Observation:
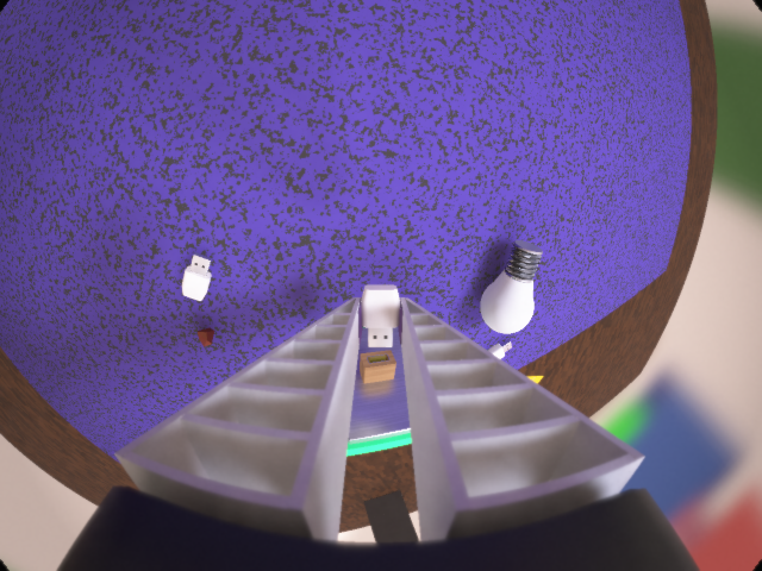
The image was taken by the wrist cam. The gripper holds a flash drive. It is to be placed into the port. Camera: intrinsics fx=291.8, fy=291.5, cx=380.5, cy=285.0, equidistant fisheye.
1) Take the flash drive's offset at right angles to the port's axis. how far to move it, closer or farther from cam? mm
farther, 16.8 mm

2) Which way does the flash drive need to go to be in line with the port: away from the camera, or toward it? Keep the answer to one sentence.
It needs to go away from the camera.

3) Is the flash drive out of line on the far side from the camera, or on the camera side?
On the camera side, 16.8 mm.

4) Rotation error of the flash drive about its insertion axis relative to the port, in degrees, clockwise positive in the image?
+16

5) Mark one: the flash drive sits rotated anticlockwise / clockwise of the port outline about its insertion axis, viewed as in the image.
clockwise

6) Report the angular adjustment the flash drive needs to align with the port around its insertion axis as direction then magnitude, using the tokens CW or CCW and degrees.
CCW 16

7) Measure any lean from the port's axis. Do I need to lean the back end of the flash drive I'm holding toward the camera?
Yes.

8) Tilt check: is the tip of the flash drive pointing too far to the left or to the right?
right

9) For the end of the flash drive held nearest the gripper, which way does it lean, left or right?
left

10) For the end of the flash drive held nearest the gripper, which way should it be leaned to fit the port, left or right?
right
